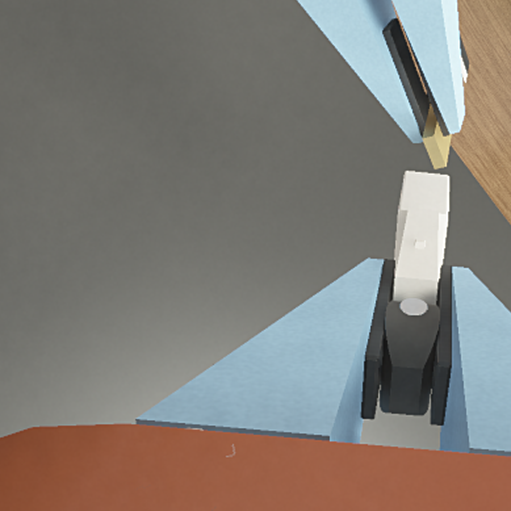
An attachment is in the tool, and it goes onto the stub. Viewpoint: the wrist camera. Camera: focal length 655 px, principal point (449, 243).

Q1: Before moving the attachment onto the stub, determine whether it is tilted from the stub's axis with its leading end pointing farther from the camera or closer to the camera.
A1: Farther
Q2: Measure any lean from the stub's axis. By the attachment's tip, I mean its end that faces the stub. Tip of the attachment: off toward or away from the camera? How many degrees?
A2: Away, 8°
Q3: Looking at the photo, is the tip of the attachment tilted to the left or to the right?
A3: To the left.
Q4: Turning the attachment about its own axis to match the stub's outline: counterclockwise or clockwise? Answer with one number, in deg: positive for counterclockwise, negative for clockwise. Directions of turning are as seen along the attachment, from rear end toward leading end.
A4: +25
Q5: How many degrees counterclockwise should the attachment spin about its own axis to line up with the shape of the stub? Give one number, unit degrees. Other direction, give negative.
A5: +25
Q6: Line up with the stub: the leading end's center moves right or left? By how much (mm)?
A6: 0 mm
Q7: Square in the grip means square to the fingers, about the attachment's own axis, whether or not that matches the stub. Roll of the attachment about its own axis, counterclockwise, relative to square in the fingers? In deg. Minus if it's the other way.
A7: 0
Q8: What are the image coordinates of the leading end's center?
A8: (424, 204)
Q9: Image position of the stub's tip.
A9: (434, 152)
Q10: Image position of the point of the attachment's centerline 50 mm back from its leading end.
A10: (410, 341)
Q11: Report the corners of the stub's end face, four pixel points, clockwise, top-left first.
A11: (422, 138), (434, 135), (446, 166), (434, 169)
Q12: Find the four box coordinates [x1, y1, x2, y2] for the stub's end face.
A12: [422, 135, 446, 169]
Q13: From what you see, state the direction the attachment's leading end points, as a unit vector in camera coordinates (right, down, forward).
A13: [0.02, -0.53, 0.85]
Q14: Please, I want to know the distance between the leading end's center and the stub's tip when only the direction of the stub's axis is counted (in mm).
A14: 24 mm
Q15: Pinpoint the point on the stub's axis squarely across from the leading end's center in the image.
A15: (424, 204)
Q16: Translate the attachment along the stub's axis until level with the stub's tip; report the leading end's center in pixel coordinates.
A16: (434, 152)
